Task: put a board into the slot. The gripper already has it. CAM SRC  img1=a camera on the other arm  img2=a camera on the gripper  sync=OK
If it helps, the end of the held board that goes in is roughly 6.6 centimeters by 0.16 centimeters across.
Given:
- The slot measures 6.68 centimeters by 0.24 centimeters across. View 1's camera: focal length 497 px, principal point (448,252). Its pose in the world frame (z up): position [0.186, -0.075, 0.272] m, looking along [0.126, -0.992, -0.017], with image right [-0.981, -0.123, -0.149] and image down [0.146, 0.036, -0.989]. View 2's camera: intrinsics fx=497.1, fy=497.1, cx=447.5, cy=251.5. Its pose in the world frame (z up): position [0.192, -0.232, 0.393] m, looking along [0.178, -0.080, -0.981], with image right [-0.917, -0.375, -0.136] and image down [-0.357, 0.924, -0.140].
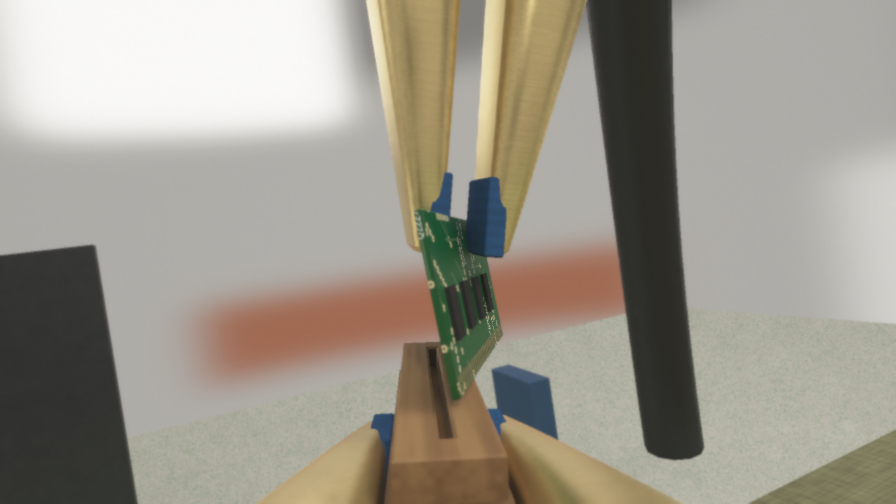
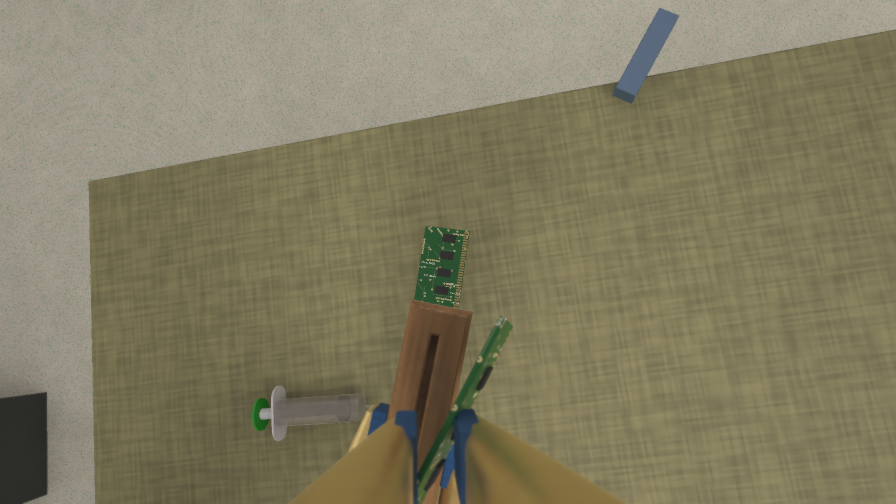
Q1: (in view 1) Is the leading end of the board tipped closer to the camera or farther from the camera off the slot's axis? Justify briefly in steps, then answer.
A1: If it were straight, the board would be seen about 76° from end-on
It's seen about 79° from end-on
Its back end leans 79 - 76 = 3° farther from the camera, so its leading end points closer to the camera
So: Closer

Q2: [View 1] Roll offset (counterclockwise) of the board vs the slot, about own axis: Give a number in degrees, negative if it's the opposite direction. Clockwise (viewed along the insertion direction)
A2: -17

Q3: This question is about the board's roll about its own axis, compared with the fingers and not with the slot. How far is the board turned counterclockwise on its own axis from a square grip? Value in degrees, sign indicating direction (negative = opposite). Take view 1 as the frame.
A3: -30

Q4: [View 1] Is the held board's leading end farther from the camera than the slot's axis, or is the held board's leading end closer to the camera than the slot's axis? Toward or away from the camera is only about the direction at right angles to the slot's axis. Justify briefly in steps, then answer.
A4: View 1: leading end at (484,359), slot at (437,378)
View 2: leading end at (459,425), slot at (413,447)
Let g be the gap along the axis, d the offset away from view 1's camera, and s the offset to the right in view 1
s ≈ 11.3 mm
In view 1 it looks 4.3 mm out along the axis: 0.96 g + 0.28 d - 0.01 s = 4.3
In view 2 it looks -9.5 mm out along the axis: 0.29 g - 0.96 d - 0.01 s = -9.5
Solving: g = 1.6 mm, d = 10.3 mm
So: Farther

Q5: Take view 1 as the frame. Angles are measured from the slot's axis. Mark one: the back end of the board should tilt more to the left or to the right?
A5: right

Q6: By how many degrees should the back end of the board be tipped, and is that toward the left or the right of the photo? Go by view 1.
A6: 10°, toward the right.

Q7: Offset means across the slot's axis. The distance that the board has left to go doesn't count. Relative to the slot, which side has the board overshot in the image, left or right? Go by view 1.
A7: Right

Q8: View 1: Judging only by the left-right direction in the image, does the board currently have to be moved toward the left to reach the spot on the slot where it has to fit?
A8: Yes
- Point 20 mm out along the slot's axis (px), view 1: (435,292)
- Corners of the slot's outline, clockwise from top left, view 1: (428,347), (436,347), (453,435), (439,436)
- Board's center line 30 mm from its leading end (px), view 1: (459,242)
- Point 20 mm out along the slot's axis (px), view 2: (406,470)
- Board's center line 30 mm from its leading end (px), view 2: (440,442)
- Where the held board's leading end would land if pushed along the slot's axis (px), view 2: (459,423)
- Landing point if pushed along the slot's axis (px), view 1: (484,366)

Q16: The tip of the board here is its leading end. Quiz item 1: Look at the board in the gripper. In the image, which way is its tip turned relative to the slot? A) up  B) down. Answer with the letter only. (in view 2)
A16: B

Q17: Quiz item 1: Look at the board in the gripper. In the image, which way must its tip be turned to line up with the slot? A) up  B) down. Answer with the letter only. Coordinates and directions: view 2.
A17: A
